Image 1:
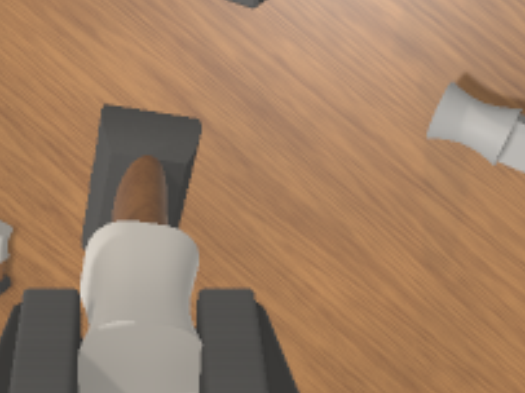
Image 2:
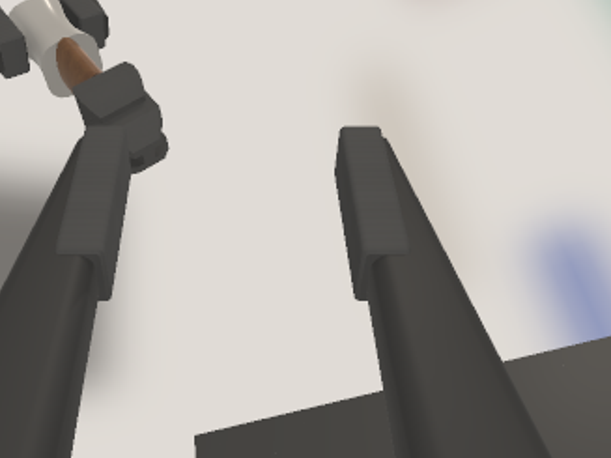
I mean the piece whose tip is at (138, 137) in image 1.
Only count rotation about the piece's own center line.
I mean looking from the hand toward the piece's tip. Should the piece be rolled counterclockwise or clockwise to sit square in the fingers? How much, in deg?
10 deg counterclockwise
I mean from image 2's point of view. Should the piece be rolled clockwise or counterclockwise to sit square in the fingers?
Clockwise
